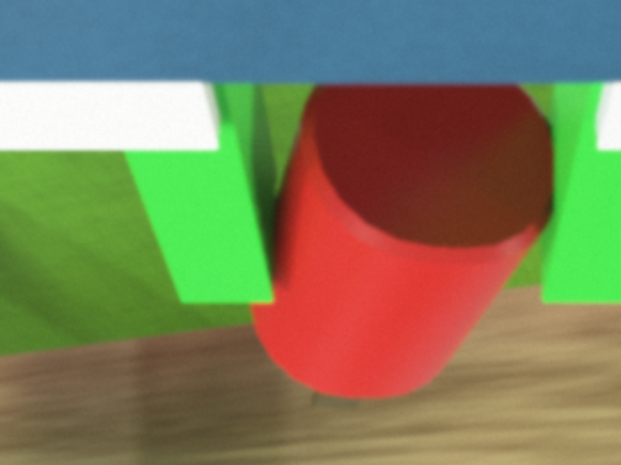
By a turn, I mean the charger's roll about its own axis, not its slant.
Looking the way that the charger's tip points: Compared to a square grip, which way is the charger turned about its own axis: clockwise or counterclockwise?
counterclockwise
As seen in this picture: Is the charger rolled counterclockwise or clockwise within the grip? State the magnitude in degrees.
counterclockwise, 5°
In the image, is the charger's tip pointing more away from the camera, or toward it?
away
